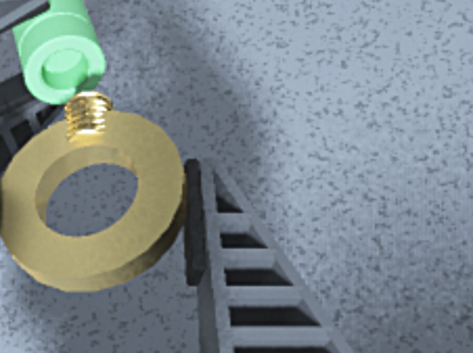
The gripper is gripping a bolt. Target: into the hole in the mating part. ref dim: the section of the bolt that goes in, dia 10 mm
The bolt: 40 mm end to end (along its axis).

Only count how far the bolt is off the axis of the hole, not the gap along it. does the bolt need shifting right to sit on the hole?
no

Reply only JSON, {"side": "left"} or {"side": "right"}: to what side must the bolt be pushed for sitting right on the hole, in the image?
{"side": "left"}

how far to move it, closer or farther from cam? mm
farther, 1 mm

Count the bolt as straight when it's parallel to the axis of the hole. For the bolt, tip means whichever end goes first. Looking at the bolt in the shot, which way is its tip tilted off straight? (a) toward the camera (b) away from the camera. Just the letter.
a

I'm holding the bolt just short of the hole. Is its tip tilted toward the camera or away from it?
Toward the camera.

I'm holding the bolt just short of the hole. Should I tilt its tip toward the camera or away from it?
Away from the camera.

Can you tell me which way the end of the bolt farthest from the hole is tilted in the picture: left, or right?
Left

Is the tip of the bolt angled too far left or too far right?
Too far right
